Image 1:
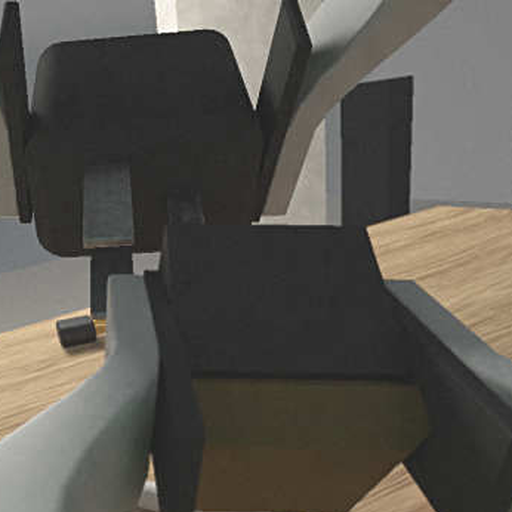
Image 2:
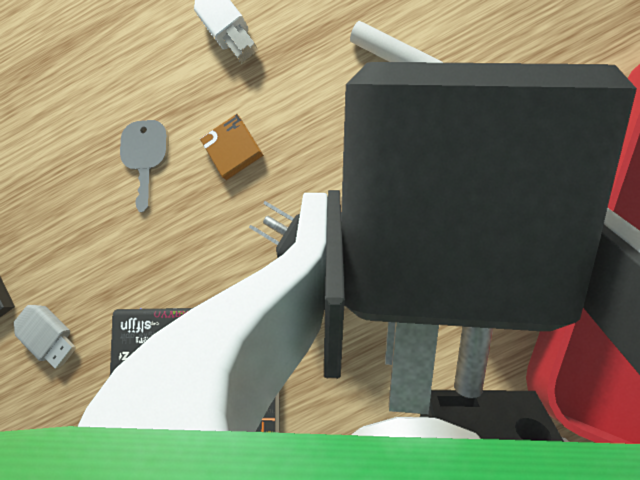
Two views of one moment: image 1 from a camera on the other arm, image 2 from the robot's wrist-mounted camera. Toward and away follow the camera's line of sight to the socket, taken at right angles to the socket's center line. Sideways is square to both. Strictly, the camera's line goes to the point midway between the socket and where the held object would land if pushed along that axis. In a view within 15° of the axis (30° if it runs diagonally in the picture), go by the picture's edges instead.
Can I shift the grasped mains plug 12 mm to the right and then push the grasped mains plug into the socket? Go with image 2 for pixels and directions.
No. Swing the grasped mains plug's tail end 4 degrees to the right and 8 degrees nearer to the camera, pivoting on its tip. Roll it 6 degrees anticlockwise, as seen from its tail end. Then make that move, and push it straight in.
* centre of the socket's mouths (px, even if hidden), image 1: (244, 279)
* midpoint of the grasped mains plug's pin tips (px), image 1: (150, 280)
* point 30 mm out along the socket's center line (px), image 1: (218, 120)
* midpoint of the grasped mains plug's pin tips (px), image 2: (433, 388)
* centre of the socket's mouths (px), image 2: (498, 431)
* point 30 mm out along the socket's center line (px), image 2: (545, 286)
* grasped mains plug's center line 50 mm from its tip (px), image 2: (470, 89)
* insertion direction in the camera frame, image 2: [-0.01, 0.88, 0.48]
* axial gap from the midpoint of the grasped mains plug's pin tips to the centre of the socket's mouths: 4 mm
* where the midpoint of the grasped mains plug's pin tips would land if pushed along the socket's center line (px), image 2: (430, 404)
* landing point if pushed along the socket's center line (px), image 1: (152, 305)
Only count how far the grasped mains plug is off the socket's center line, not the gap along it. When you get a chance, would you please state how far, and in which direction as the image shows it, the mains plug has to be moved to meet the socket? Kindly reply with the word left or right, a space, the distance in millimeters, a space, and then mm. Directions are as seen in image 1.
right 11 mm
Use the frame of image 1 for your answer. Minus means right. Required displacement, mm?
-11 mm
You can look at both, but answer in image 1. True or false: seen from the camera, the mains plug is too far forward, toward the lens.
False
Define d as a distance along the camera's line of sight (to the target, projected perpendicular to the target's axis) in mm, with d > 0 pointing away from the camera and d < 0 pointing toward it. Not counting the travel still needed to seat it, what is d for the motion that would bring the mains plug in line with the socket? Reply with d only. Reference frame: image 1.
-3
